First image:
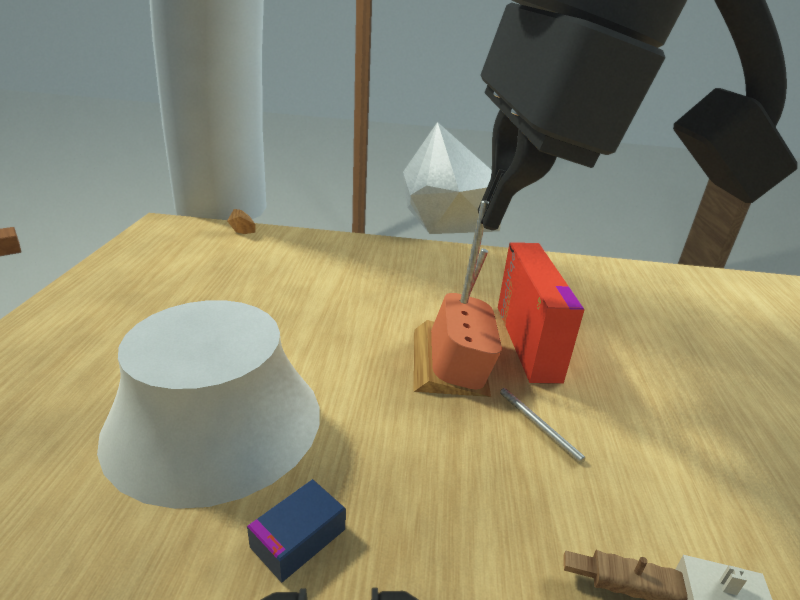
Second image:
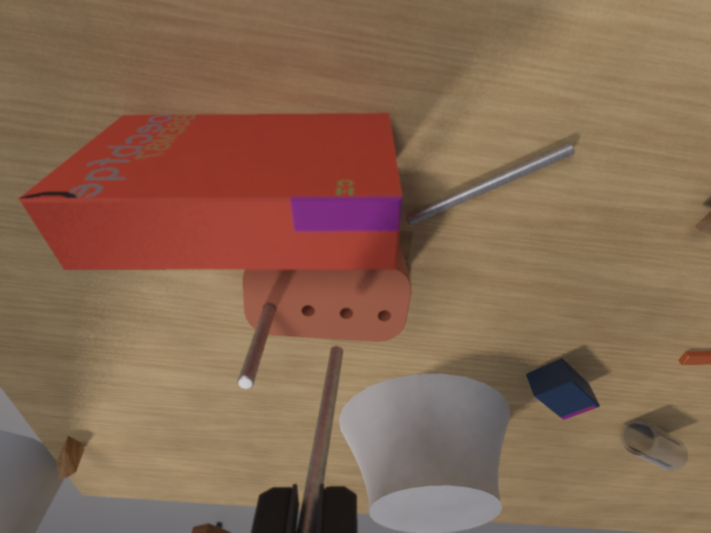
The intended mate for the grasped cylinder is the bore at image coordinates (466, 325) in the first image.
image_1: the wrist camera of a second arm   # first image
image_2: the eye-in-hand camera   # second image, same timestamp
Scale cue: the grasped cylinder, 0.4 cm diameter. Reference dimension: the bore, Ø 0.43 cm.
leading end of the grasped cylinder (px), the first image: [464, 302]
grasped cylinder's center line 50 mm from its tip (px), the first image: [484, 206]
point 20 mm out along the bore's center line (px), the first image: [480, 293]
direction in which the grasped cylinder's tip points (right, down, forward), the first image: [-0.14, 0.89, 0.43]
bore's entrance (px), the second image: [346, 313]
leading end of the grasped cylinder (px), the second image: [337, 349]
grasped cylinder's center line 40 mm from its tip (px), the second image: [313, 487]
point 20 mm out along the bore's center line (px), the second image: [345, 354]
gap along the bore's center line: 11.5 mm
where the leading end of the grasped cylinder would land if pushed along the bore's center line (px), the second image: [338, 326]
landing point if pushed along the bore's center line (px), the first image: [456, 320]
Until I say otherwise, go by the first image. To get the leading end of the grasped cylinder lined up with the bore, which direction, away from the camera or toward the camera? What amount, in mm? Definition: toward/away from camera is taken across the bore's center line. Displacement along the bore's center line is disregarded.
toward, 0.7 mm
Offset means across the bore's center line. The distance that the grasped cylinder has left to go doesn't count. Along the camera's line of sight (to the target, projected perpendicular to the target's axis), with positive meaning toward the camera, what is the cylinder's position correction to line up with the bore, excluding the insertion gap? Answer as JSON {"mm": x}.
{"mm": 0.7}
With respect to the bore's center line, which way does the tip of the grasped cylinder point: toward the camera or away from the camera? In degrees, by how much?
toward, 2°
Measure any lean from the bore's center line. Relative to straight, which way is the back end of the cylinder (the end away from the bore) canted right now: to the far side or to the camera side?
Far side
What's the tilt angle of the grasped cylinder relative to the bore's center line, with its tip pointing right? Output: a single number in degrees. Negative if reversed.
10
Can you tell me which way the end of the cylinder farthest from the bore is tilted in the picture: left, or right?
Left
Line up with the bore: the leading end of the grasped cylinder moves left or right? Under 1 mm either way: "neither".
right
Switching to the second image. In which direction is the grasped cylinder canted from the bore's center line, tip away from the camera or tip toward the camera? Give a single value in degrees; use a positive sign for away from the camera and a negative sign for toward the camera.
-9
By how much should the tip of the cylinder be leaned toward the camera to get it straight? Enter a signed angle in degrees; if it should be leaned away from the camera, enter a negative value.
-9°
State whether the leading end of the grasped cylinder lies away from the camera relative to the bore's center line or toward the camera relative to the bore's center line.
away
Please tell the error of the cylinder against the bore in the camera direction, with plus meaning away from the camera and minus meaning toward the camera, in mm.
+5.4 mm
